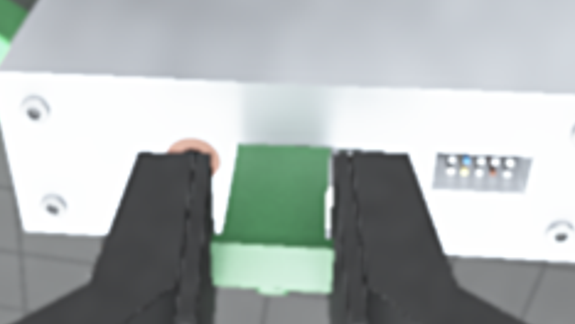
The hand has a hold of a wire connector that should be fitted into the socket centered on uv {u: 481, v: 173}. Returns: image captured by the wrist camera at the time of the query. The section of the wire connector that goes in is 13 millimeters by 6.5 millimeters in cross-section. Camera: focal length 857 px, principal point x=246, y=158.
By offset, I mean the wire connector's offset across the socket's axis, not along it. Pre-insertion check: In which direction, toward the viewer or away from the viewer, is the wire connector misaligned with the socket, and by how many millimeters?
Toward the viewer, 4.6 mm

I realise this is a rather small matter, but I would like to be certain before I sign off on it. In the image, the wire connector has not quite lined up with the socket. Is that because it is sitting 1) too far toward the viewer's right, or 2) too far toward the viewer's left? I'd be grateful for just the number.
2

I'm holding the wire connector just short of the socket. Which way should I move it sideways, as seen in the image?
Right.
